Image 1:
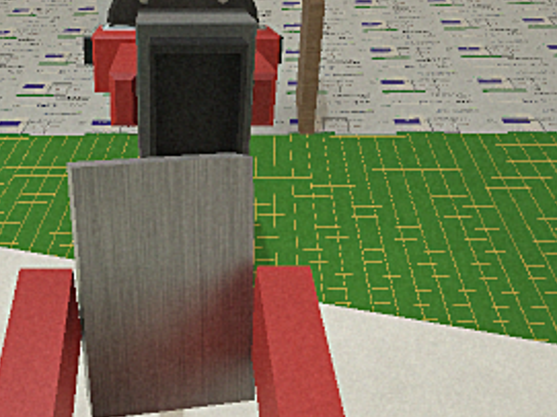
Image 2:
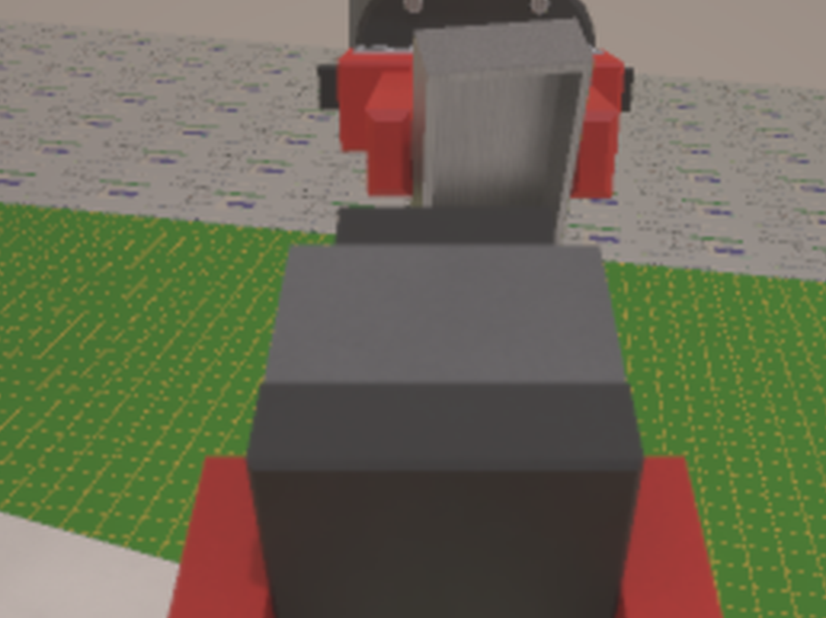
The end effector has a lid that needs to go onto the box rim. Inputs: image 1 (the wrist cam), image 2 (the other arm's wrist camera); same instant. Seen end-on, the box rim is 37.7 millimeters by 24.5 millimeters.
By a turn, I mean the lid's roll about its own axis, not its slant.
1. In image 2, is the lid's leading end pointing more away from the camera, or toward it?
toward

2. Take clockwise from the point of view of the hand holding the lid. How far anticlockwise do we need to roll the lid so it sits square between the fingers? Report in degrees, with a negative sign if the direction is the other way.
-2

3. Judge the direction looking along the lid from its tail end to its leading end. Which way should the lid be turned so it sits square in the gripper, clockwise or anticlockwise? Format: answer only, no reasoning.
clockwise
